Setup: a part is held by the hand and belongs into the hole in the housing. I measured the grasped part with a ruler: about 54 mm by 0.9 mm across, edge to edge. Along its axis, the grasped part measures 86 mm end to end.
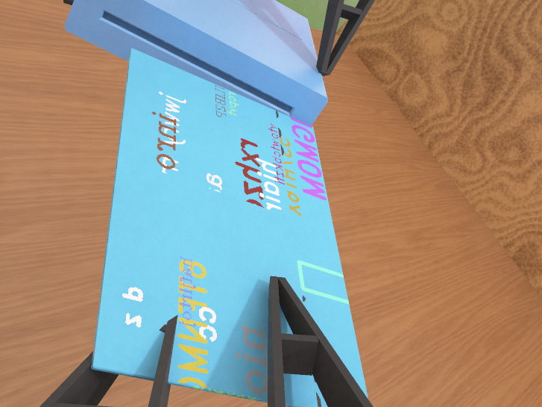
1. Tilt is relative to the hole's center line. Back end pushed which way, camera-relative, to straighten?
Toward the camera.
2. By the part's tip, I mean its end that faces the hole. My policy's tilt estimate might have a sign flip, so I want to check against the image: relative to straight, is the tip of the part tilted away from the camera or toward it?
The tip is tilted toward the camera.
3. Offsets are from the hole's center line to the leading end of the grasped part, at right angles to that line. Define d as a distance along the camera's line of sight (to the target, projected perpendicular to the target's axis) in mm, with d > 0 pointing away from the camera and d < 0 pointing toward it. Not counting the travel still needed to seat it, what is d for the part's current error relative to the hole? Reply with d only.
4.7
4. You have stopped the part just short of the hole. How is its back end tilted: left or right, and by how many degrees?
Right, 3.8°
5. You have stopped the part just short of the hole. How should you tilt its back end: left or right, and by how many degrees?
Left, 3.8°
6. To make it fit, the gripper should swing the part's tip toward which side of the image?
Right
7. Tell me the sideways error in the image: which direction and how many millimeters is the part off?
Right, 7.2 mm
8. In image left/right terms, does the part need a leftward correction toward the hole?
Yes
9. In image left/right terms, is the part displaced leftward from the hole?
No
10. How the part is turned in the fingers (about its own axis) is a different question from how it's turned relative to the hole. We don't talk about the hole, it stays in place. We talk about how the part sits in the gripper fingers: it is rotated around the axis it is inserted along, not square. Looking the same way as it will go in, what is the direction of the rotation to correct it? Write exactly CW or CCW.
CCW
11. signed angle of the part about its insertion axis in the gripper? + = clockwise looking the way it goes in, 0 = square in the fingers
+25.6°
